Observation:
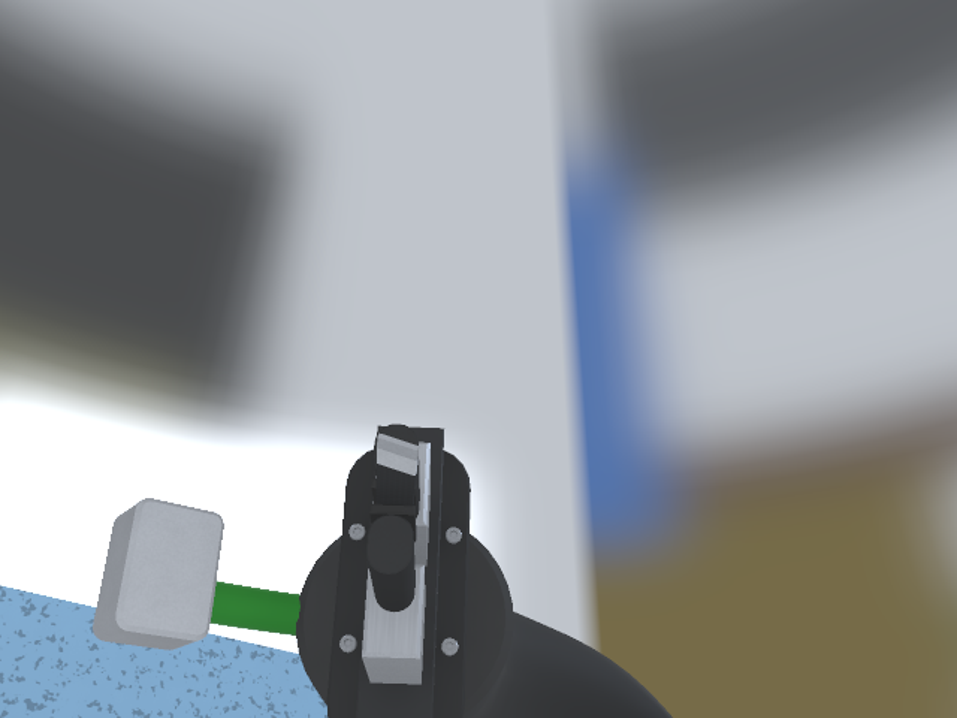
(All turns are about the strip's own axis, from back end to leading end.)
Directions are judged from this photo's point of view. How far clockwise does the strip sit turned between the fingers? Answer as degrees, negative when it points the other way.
18
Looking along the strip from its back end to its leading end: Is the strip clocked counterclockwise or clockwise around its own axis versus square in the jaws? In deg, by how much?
18° counterclockwise
